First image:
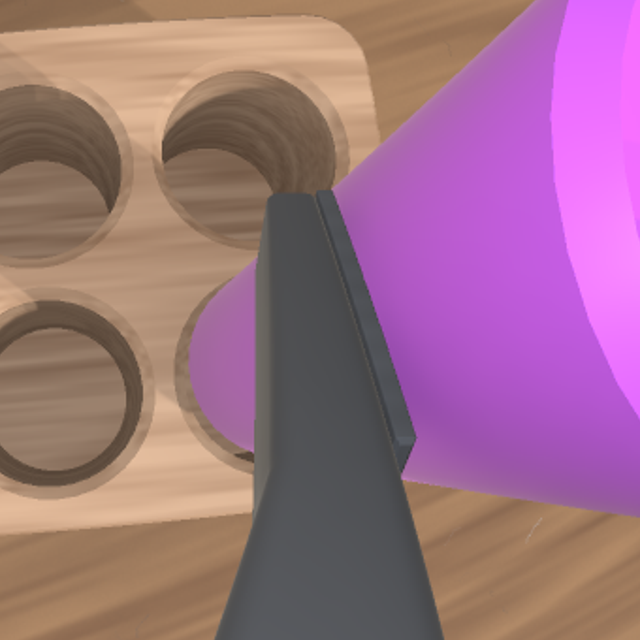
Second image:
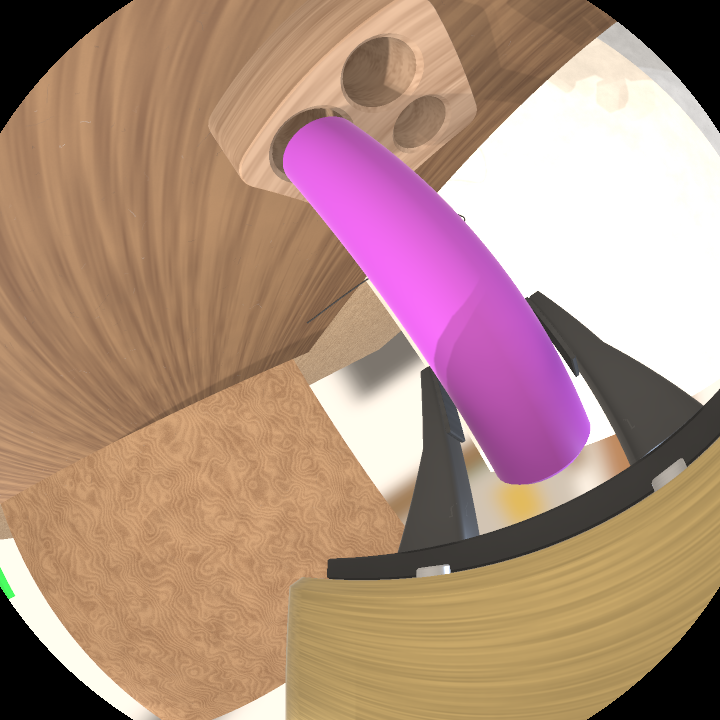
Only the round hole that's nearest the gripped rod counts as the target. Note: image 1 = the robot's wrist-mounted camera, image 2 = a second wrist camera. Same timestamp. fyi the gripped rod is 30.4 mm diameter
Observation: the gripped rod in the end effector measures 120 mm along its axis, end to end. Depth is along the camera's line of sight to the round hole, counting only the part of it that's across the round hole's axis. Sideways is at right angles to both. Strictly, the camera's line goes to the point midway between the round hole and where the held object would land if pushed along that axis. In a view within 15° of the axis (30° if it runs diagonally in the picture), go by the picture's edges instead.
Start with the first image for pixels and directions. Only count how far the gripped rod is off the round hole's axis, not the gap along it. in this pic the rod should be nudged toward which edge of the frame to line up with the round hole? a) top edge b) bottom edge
b
